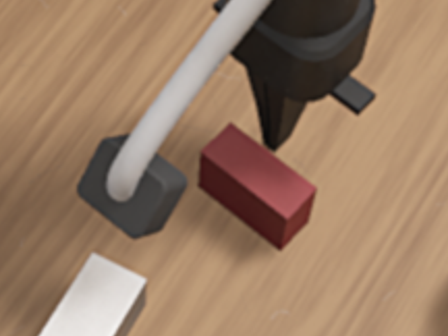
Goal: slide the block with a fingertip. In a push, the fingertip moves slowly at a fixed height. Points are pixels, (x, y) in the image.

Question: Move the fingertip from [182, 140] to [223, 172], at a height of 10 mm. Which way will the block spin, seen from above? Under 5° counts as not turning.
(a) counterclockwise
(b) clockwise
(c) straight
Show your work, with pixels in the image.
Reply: In the image, it goes mostly right.
The center of mass is at [255, 187]. Projected to the push's height, it's at [254, 195].
The push's line passes through the center of mass.
Pushing right, through the center of mass, slides it with almost no turn.
Answer: c
